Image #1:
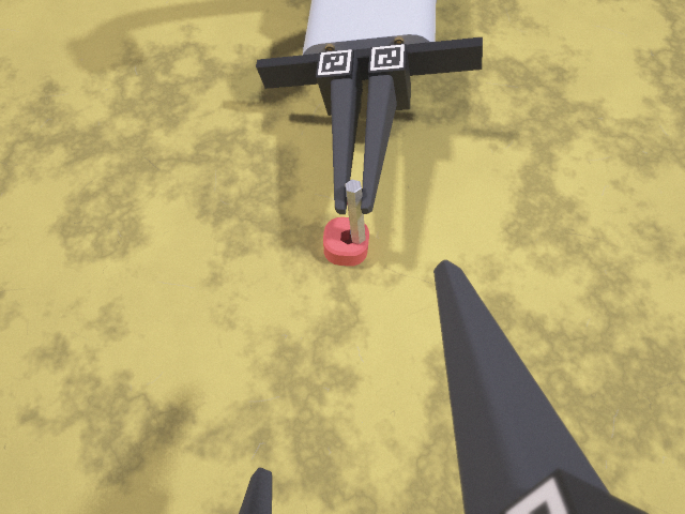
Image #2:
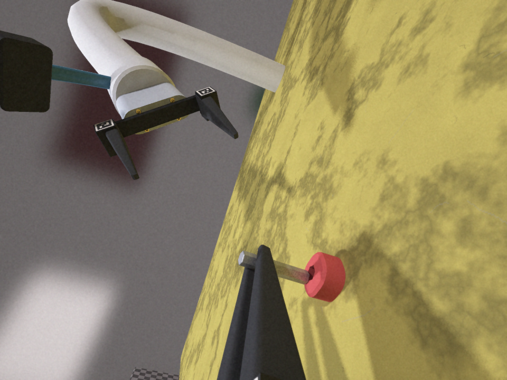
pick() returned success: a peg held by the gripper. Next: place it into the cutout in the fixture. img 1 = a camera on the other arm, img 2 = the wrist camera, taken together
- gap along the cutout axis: 0.5 mm
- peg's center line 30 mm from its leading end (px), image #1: (354, 198)
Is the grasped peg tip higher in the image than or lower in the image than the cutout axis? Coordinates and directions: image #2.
lower
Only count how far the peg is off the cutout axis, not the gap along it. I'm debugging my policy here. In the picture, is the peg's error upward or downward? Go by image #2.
Downward
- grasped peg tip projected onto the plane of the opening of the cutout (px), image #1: (358, 238)
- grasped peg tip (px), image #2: (305, 277)
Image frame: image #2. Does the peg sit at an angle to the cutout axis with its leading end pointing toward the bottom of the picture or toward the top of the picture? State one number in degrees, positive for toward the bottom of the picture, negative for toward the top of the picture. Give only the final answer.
+1
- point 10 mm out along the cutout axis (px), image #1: (349, 226)
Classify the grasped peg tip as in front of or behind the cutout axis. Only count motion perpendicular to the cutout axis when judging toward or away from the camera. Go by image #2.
behind
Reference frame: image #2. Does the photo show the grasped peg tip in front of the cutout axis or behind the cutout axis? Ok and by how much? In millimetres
behind, 3.5 mm
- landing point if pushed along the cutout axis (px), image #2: (306, 277)
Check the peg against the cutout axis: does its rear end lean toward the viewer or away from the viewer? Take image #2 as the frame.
toward
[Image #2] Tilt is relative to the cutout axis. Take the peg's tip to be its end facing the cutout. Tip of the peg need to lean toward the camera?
Yes
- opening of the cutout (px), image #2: (311, 272)
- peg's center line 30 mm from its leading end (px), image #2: (256, 262)
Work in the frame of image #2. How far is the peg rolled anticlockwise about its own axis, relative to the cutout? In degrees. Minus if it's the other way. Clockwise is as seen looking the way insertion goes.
+13
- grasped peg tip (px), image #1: (358, 238)
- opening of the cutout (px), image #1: (348, 237)
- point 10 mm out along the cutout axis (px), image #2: (293, 267)
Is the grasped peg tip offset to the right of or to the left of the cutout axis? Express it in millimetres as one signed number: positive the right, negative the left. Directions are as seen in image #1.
+4.6
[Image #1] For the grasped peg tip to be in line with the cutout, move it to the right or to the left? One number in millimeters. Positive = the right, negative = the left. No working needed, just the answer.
-4.6
